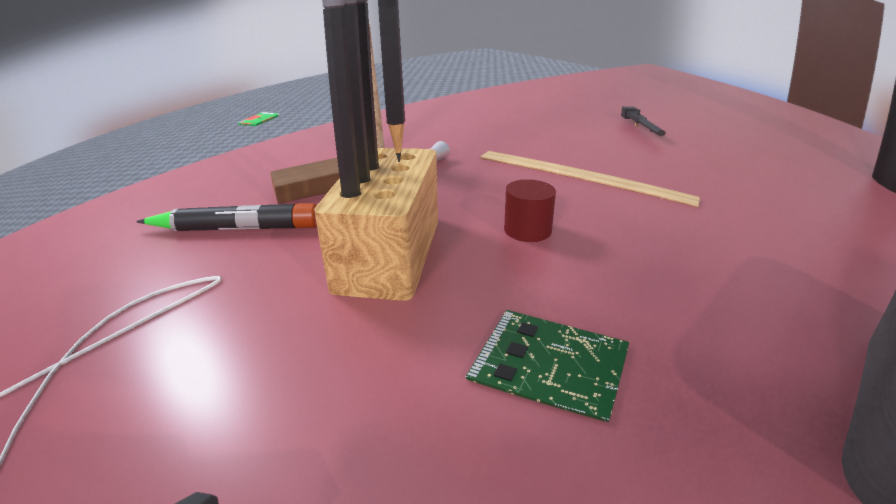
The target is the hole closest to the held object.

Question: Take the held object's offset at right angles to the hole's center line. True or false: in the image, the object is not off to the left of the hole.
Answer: True
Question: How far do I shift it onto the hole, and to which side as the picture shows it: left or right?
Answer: 3.5 mm to the left
